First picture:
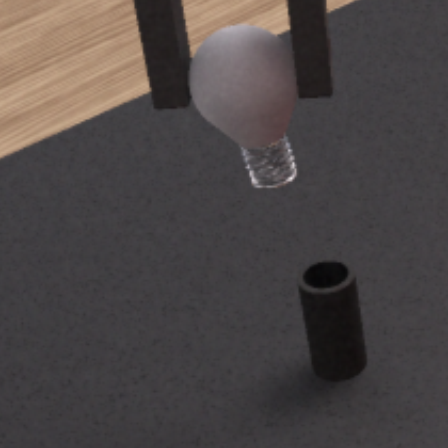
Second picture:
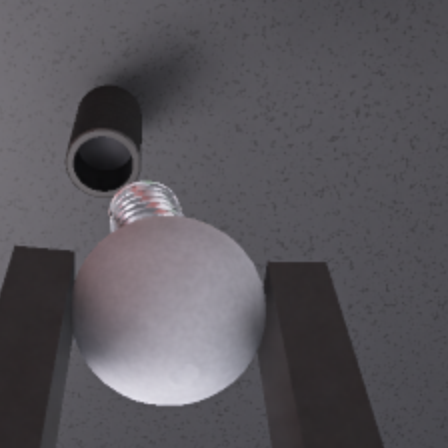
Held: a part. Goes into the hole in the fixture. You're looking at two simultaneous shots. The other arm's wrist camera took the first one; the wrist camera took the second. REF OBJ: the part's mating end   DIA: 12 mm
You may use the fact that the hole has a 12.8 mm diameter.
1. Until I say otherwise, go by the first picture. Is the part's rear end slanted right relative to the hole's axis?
no

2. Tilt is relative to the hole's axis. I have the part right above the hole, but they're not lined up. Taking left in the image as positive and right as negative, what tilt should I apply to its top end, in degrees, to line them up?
-6°

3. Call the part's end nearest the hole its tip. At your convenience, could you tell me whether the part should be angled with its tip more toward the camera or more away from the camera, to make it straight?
Away

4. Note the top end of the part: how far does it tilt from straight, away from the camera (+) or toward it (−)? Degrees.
7°

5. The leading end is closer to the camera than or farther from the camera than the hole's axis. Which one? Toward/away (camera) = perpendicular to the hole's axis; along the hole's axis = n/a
closer
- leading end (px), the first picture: [275, 179]
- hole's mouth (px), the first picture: [325, 274]
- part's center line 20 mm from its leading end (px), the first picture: [253, 107]
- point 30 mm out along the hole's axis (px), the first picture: [311, 183]
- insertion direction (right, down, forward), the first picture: [0.06, 0.83, 0.56]
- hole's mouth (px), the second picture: [103, 164]
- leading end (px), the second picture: [143, 209]
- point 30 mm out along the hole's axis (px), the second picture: [95, 227]
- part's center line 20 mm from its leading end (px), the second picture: [160, 279]
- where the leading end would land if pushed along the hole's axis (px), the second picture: [143, 134]
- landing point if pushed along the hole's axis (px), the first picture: [295, 293]

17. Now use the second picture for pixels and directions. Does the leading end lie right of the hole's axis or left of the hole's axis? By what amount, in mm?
8 mm right

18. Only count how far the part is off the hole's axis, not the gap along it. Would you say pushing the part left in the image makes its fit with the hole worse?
No

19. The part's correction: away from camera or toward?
Away from the camera.
